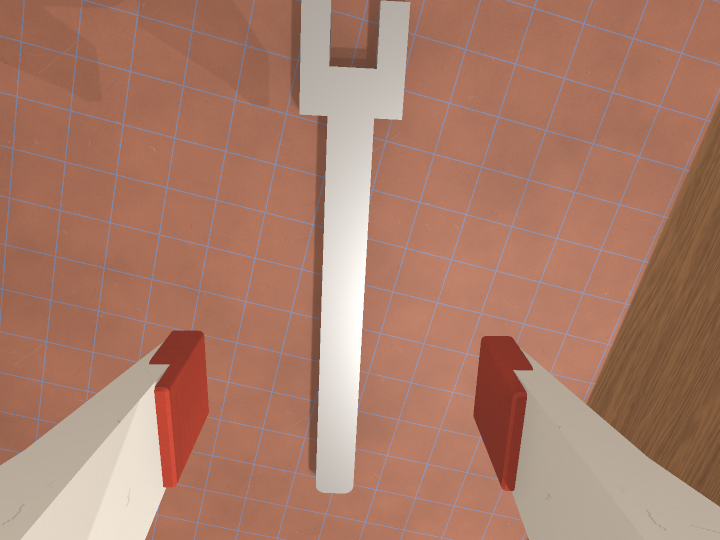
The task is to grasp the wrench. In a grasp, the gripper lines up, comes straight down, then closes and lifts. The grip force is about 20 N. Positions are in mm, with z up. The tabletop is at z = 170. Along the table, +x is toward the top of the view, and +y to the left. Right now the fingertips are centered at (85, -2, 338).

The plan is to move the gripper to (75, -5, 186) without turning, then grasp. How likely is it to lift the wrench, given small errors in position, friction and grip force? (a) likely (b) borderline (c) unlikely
c

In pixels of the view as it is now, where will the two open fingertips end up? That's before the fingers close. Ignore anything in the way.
(295, 239) and (410, 242)

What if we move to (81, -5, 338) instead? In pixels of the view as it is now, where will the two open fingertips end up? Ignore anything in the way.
(223, 392) and (488, 396)

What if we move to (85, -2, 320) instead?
(225, 337) and (459, 341)

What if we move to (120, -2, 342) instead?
(183, 207) and (495, 214)

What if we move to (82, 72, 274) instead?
(21, 285) and (198, 289)

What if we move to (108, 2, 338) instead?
(177, 267) and (465, 273)

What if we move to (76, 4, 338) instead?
(181, 413) and (445, 416)

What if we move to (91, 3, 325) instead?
(197, 320) and (444, 324)
